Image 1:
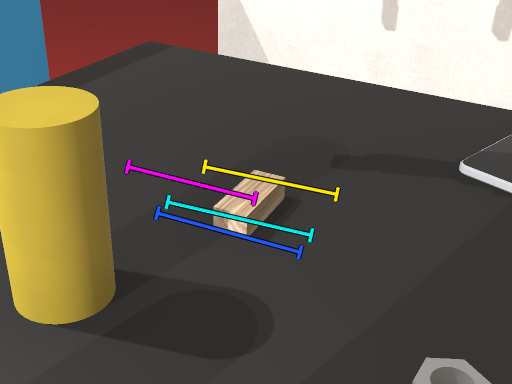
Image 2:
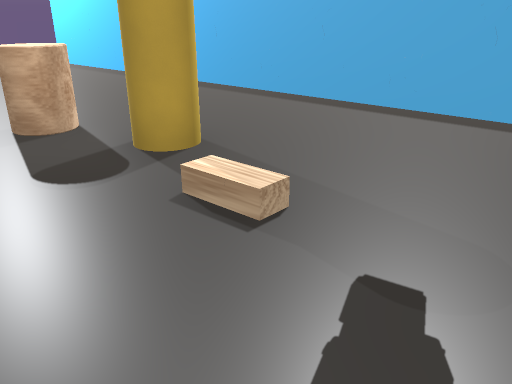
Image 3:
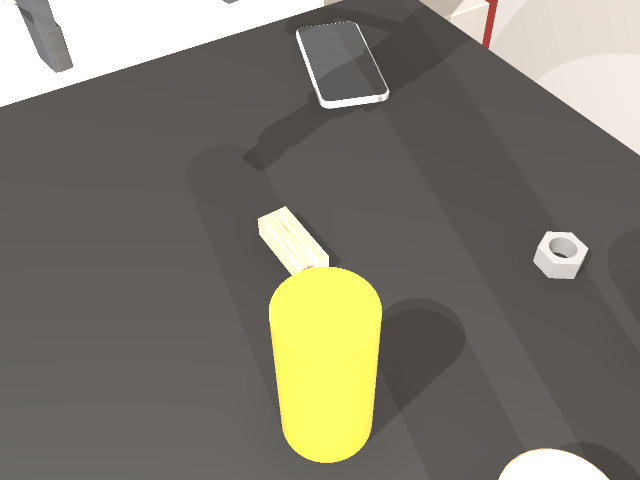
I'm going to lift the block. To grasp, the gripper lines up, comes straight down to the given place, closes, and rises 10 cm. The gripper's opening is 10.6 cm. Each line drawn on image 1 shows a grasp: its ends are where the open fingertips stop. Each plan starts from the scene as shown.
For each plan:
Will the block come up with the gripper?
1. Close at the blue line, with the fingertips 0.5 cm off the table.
Yes.
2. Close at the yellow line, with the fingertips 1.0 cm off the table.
Yes.
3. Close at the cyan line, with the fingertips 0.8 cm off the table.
Yes.
